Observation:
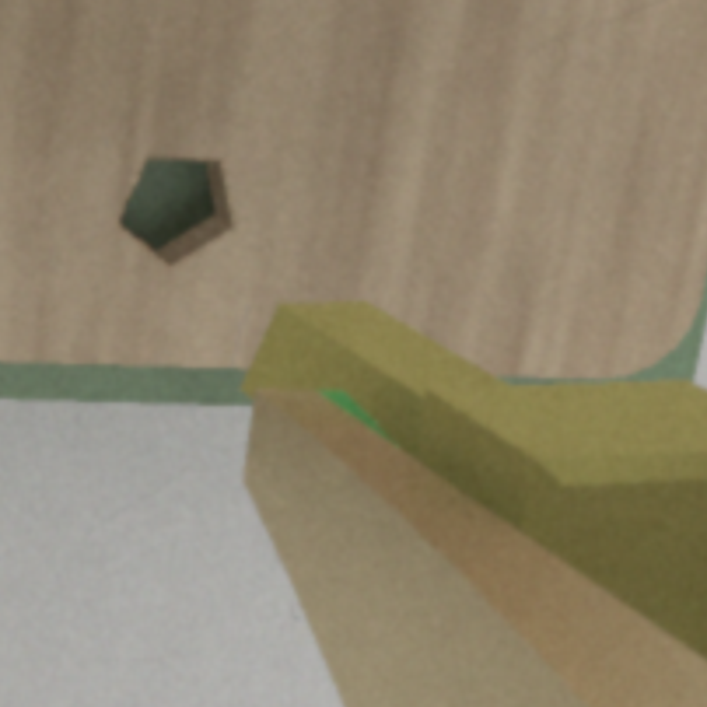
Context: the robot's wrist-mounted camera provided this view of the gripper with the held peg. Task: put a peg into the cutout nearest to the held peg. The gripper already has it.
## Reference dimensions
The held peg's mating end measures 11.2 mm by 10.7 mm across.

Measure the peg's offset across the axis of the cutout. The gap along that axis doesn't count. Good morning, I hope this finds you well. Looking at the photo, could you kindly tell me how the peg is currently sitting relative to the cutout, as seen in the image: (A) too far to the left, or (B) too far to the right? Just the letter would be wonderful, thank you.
A

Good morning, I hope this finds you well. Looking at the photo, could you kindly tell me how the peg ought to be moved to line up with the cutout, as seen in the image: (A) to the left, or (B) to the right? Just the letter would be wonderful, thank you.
B

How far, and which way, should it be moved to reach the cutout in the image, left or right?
3 mm right

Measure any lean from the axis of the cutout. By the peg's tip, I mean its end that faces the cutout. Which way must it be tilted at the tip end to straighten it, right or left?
right
